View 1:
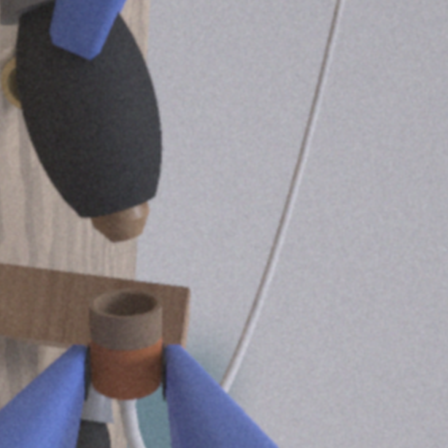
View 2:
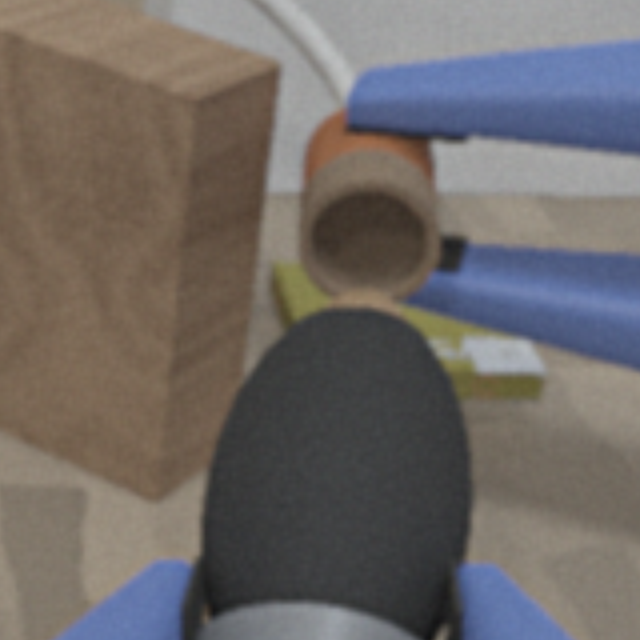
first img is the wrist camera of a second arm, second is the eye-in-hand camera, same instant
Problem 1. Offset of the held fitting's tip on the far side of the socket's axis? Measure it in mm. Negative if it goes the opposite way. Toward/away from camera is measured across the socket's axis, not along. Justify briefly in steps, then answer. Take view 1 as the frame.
View 1: tip at (126, 236), socket at (125, 302)
View 2: tip at (365, 312), socket at (368, 246)
Let g be the gap along the axis, d the offset away from view 1's camera, and s the offset to the right in view 1
s ≈ 0.4 mm
In view 1 it looks 16.2 mm out along the axis: 0.92 g + 0.4 d = 16.2
In view 2 it looks -0.4 mm across the axis (right is positive): -1.0 d = -0.4
Solving: g = 17.4 mm, d = 0.4 mm
Answer: +0.4
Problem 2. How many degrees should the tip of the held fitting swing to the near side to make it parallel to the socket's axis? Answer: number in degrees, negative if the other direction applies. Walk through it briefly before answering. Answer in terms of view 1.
If it were straight, the held fitting would be seen about 72° from end-on
It's seen about 79° from end-on
Its tail end leans 79 - 72 = 7° to the far side, so its tip points to the near side
Answer: -7
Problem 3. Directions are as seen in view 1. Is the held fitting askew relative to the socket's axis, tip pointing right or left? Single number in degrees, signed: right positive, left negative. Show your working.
Tip at (126, 236)
30 mm back along its center line: (91, 113)
If it were straight, that would be at (125, 109)
The difference has a component of 34.6 px left
At about 4.37 px/mm, that's 34.6 / 4.37 = 7.9 mm
Its tail end leans asin(7.9 / 30) = 15° that way, so its tip points right
Answer: +15
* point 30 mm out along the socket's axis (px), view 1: (124, 186)
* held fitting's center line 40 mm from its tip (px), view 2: (328, 575)
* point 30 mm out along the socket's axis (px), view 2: (368, 370)
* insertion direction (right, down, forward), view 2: [0.01, -0.64, 0.77]
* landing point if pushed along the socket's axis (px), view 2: (365, 243)
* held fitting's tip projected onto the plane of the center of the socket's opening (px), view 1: (127, 302)
